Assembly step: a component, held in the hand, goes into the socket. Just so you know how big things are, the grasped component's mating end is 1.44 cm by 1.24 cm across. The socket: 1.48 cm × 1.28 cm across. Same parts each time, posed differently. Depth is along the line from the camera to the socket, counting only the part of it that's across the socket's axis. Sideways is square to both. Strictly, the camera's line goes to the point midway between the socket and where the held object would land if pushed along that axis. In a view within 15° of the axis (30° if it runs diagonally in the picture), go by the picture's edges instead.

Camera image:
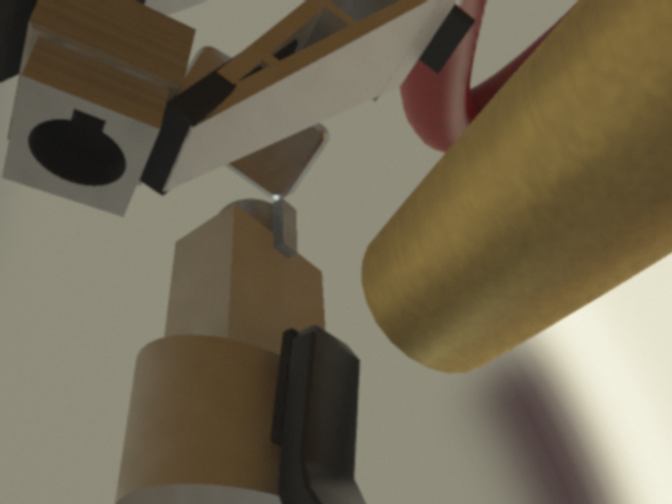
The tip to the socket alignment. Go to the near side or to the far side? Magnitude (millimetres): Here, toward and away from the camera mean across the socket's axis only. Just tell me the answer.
4.7 mm to the near side

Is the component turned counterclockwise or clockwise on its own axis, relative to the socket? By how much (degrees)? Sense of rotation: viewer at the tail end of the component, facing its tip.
24° clockwise
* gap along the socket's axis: 1.1 mm

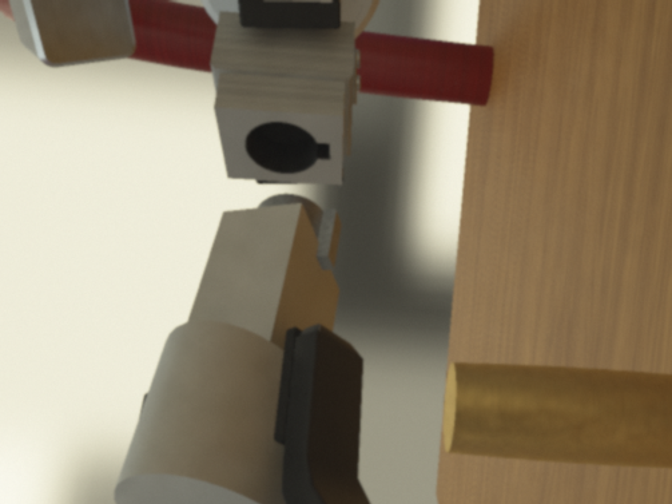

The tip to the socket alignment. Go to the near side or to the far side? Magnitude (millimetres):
2.7 mm to the far side

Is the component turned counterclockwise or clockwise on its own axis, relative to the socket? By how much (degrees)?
17° counterclockwise
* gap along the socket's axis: 18.0 mm
